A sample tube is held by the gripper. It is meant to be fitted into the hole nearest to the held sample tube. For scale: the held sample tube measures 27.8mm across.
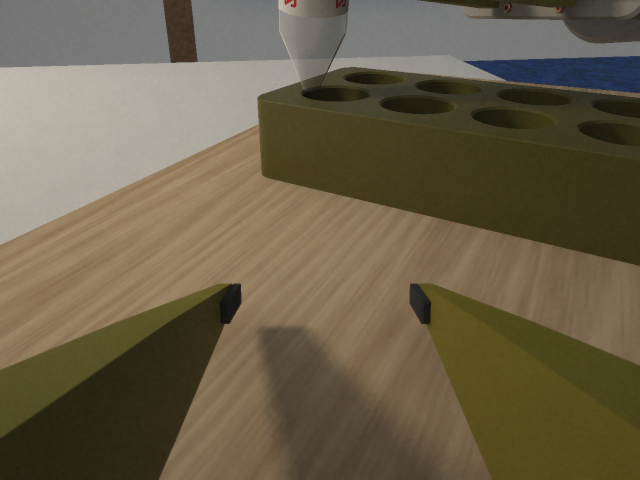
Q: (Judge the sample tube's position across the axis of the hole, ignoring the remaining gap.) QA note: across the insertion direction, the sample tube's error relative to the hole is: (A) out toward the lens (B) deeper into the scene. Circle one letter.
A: B
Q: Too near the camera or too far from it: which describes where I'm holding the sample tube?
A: Too far from it.
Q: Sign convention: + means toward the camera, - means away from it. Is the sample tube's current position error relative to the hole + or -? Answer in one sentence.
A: The error is -.
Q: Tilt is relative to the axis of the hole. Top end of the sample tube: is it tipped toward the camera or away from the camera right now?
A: toward
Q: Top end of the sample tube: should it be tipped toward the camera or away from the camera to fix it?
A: away
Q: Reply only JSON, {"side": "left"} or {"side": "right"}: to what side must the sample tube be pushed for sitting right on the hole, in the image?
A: {"side": "right"}
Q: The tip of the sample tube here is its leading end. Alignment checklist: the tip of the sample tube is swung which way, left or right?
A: left
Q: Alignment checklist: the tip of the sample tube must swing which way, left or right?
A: right
